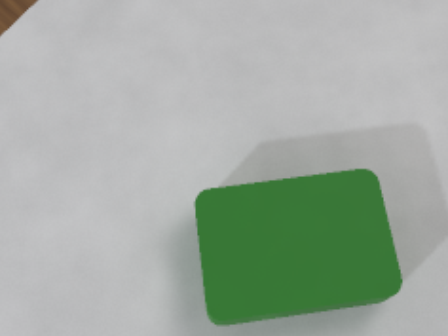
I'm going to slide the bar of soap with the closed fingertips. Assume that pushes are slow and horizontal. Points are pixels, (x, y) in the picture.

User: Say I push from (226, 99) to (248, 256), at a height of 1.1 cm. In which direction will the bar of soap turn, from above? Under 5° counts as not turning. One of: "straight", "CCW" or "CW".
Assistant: CCW

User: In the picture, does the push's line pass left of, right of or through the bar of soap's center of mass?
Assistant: Left of it

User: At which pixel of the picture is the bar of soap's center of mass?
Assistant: (293, 246)
